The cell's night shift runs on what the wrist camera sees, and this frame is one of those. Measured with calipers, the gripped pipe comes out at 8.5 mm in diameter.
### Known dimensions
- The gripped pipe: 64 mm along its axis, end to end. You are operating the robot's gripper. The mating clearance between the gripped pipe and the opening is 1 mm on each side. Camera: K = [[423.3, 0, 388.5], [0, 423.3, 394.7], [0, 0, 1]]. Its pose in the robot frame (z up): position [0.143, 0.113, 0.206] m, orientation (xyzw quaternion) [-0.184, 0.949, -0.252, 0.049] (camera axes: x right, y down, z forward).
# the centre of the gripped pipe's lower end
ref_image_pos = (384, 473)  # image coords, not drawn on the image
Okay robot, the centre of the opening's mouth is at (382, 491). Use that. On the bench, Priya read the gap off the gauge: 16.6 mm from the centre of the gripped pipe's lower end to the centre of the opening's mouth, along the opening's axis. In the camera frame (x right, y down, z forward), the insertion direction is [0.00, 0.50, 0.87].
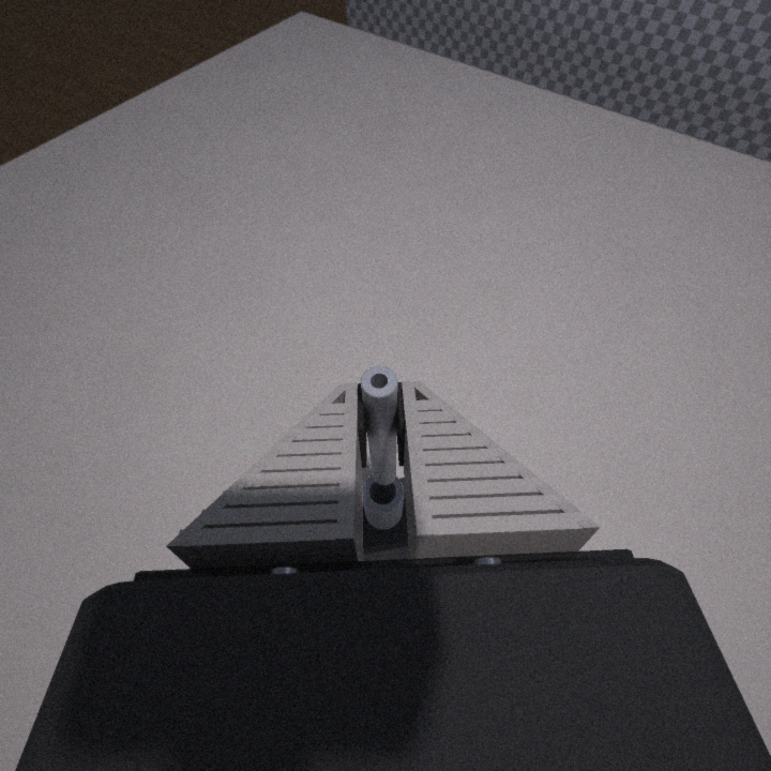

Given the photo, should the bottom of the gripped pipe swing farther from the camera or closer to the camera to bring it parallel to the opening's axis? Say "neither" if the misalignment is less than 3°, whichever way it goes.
neither
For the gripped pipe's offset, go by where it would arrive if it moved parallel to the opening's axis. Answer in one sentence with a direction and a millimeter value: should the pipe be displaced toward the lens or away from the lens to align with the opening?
It should be displaced 1 mm toward the lens.
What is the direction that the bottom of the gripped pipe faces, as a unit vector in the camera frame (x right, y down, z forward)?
[0.01, 0.49, 0.87]
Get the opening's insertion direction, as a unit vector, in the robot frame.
[0.00, 0.00, -1.00]
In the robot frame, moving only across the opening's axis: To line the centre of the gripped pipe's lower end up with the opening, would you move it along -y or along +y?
+y
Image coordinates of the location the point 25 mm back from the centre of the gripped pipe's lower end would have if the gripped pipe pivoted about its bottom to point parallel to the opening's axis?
(383, 446)
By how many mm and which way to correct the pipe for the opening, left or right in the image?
1 mm left
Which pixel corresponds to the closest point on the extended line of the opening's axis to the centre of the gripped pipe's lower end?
(382, 477)
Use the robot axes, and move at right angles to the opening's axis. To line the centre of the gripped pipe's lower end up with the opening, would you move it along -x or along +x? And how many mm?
0 mm
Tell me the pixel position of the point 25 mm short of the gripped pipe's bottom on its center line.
(382, 446)
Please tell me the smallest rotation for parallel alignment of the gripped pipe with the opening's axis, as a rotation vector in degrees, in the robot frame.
[0, 0, 0]
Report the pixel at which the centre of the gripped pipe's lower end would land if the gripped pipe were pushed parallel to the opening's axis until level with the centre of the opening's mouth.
(384, 488)
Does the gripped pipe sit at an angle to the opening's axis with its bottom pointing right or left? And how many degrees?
0°
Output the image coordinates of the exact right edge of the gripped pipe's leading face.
(396, 473)
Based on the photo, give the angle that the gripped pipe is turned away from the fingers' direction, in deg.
79
